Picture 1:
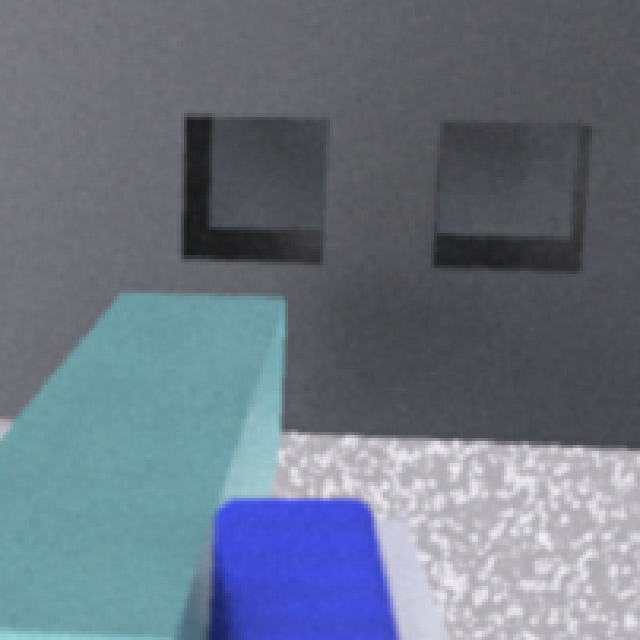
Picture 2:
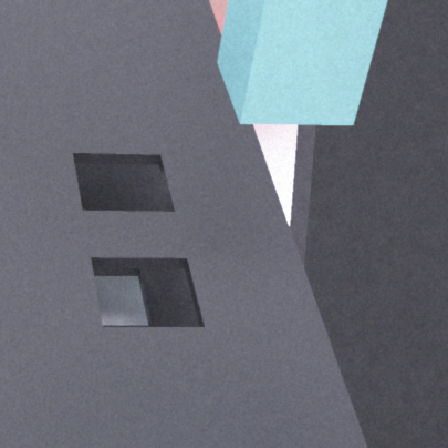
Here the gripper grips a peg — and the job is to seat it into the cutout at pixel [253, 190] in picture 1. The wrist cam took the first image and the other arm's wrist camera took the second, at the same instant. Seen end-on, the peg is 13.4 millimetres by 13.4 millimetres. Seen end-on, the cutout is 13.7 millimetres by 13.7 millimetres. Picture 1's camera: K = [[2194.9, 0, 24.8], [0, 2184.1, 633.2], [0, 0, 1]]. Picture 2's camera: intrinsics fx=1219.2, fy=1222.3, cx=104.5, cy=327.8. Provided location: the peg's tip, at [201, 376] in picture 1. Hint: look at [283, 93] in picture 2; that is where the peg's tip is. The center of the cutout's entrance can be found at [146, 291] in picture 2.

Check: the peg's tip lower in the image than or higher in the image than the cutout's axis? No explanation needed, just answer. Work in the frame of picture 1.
lower
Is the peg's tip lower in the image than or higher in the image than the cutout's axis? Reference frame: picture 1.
lower
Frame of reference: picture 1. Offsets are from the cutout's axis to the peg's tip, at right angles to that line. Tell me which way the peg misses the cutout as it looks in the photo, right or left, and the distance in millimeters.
Left, 0.8 millimeters
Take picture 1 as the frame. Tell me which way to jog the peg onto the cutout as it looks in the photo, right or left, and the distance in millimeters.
Right, 0.8 millimeters
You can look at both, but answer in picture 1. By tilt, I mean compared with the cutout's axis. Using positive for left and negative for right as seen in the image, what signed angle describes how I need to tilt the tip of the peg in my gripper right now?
-2.1°
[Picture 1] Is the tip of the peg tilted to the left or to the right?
The tip is tilted to the left.
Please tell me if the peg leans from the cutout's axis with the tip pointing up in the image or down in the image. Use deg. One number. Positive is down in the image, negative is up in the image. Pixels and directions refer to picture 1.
1.0
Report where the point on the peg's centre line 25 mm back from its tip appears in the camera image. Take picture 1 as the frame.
[172, 436]
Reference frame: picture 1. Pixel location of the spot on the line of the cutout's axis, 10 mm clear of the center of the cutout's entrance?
[242, 202]
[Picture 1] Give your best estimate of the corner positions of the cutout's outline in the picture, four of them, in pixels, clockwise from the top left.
[184, 115], [329, 118], [322, 264], [180, 259]
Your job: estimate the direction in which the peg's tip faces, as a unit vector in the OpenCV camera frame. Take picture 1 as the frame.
[0.16, -0.29, 0.94]
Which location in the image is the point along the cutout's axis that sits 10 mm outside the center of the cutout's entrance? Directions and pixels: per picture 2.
[157, 234]
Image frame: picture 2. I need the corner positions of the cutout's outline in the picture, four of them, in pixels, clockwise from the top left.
[90, 257], [187, 258], [204, 327], [102, 327]
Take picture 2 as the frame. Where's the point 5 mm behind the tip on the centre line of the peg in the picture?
[291, 55]
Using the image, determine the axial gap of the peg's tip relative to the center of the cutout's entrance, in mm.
32.6
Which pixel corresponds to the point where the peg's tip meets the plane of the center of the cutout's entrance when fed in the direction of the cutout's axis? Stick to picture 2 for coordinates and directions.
[230, 295]
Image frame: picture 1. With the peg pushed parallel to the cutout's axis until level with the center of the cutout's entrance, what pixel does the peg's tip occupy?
[241, 311]
